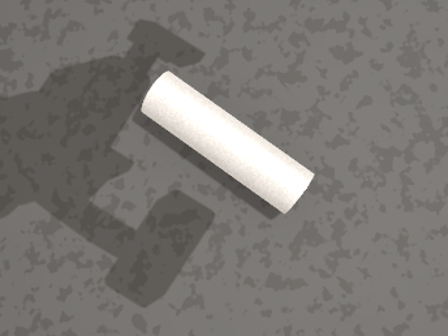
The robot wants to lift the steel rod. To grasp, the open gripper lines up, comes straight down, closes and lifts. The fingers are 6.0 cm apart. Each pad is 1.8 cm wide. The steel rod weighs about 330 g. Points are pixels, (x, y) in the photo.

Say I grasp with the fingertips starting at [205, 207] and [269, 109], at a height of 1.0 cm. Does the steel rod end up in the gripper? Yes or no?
Yes
